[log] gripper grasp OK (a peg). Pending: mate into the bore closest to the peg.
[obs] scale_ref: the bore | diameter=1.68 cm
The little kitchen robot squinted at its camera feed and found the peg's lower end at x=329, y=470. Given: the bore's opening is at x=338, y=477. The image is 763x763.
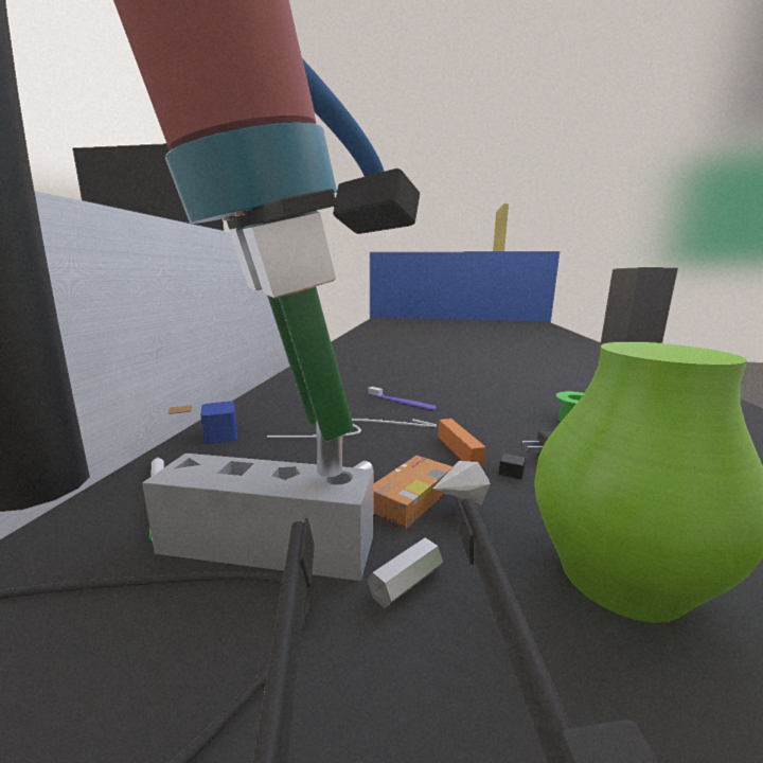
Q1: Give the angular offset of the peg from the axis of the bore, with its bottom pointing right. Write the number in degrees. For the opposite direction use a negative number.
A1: -1
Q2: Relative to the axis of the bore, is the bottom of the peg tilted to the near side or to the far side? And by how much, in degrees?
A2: Far side, 3°
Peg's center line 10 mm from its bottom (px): x=329, y=456
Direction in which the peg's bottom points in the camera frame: [-0.04, 0.95, 0.31]
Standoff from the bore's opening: 7 mm
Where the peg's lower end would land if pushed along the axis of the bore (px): x=329, y=479
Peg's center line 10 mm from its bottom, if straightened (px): x=329, y=456
